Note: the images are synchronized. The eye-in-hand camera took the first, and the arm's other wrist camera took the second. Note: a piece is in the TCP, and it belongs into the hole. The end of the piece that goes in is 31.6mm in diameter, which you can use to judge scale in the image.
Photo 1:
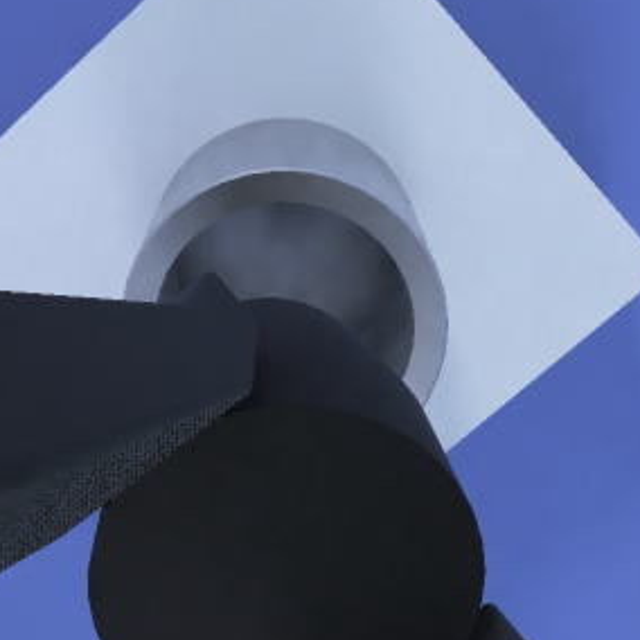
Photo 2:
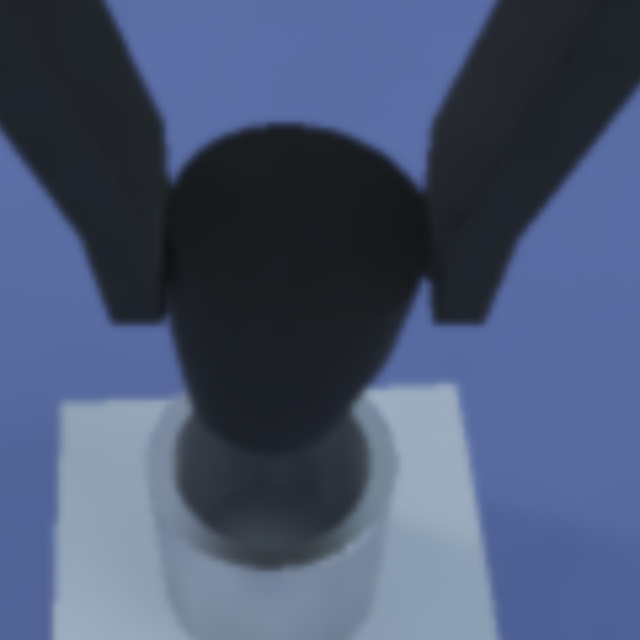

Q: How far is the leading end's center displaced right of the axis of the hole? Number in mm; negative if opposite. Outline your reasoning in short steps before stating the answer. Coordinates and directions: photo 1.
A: Leading end at (266, 401), hole at (284, 330)
Gap along the axis ≈ 24.4 mm
Pushed straight in, it lands at (269, 336)
Its miss has a component of 14.6 px left
Scale that way ≈ 8.06 px/mm
Offset = 14.6 / 8.06 = 1.8 mm
=> -1.8
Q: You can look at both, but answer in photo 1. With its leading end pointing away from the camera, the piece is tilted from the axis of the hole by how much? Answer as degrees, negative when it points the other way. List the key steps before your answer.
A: If it were straight, the piece would be seen about 20° from end-on
It's seen about 25° from end-on
Its back end leans 25 - 20 = 5° away from the camera, so its leading end points towards the camera
=> -5
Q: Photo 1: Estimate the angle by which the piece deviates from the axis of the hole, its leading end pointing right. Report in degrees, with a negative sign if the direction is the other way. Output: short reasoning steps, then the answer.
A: Leading end at (266, 401)
30 mm back along its center line: (283, 546)
If it were straight, that would be at (261, 516)
The difference has a component of 22.7 px right
At about 11.39 px/mm, that's 22.7 / 11.39 = 2.0 mm
Its back end leans asin(2.0 / 30) = 4° that way, so its leading end points left
=> -4
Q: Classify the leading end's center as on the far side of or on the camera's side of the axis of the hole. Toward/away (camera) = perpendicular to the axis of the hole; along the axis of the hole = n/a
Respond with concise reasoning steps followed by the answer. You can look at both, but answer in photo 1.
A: Photo 1: leading end at (266, 401), hole at (284, 330)
Photo 2: leading end at (268, 383), hole at (271, 459)
Let g be the gap along the axis, d the offset away from photo 1's camera, and s the offset to the right in photo 1
s ≈ -1.8 mm
In photo 1 it looks 7.7 mm out along the axis: 0.29 g + 0.96 d + 0.02 s = 7.7
In photo 2 it looks 11.0 mm out along the axis: 0.52 g - 0.55 d + 0.65 s = 11.0
Solving: g = 24.2 mm, d = 0.7 mm
=> far side
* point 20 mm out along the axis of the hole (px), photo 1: (283, 382)
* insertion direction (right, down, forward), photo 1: [0.00, -0.28, 0.96]
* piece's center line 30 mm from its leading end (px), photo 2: (295, 251)
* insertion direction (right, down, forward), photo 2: [0.00, 0.64, 0.77]
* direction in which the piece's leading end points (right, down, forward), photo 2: [-0.11, 0.62, 0.77]
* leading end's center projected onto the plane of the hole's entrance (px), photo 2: (268, 469)
